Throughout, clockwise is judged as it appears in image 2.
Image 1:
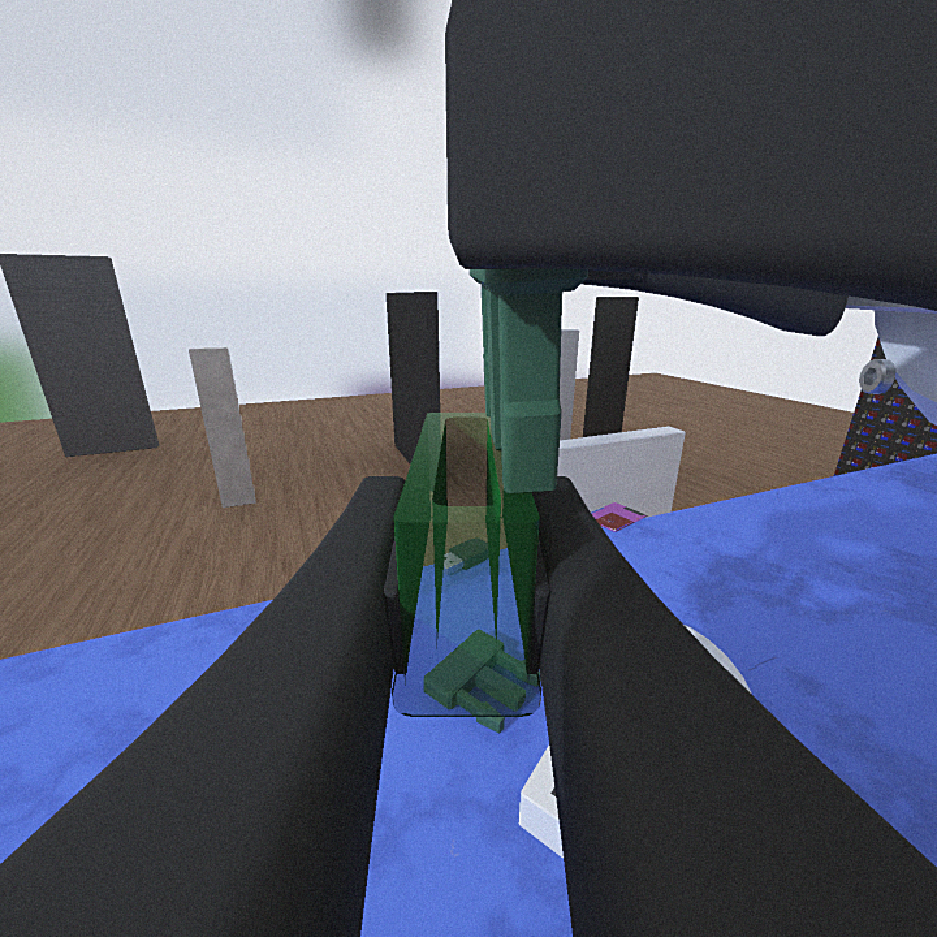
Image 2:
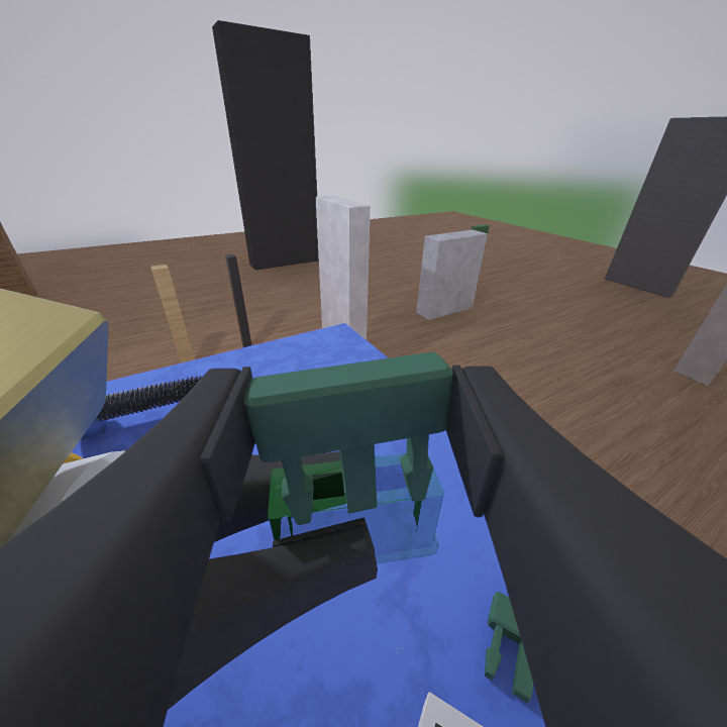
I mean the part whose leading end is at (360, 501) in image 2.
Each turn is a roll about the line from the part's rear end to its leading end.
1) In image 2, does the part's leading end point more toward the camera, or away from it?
away
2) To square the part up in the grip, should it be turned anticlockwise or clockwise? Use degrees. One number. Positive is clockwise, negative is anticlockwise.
9
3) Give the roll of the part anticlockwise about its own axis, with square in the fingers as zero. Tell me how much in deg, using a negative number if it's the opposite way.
9
